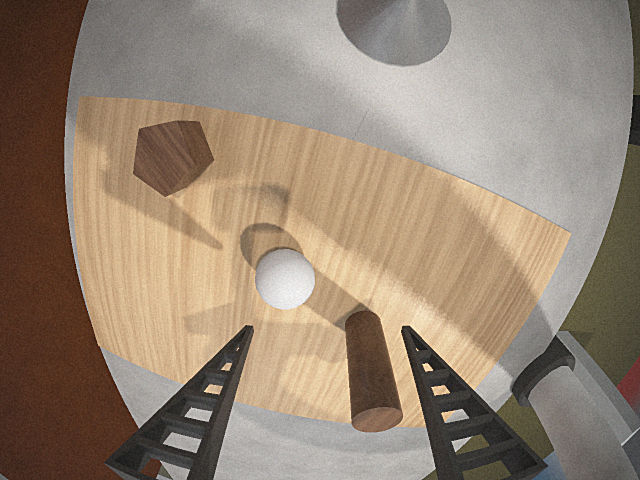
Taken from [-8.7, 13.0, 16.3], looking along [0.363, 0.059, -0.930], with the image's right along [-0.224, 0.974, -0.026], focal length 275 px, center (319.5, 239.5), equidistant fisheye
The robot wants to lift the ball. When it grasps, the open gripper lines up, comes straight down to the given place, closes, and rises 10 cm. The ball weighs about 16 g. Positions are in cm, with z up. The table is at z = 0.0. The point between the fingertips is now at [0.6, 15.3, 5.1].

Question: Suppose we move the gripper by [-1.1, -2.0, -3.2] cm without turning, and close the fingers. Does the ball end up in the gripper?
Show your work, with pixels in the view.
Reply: Open fingertips: [236, 275] and [366, 276]
Their height above the table: 1.8 cm
Way in: clear.
The fingers overlap it by 1.8 cm from their tips.
Width at the pads: 3.6 cm
Once gripped, the pads press on it head-on.
Weight: about 16 g
Center of mass: [285, 279], 0.2 cm horizontally from the middle of where it's gripped
The pads can hold that.
Answer: Yes.

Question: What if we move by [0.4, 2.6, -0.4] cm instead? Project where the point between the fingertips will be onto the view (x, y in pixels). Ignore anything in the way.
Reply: [371, 338]

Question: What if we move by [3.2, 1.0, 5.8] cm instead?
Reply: [330, 458]
